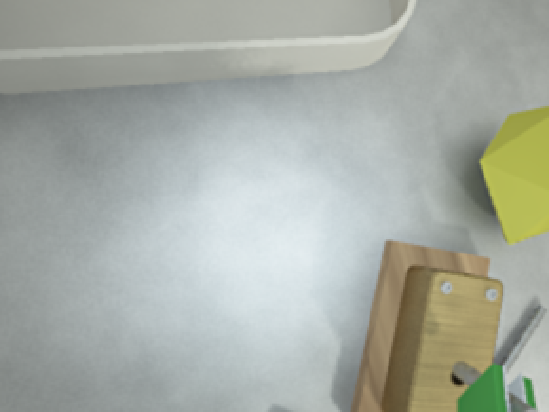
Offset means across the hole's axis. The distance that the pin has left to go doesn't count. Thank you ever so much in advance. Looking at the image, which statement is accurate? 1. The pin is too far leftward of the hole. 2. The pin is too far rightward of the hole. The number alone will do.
1
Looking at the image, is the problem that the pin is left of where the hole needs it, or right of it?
It's left of it.
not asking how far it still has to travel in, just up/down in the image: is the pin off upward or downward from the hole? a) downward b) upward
b
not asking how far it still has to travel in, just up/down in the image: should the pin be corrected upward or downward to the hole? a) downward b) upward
a
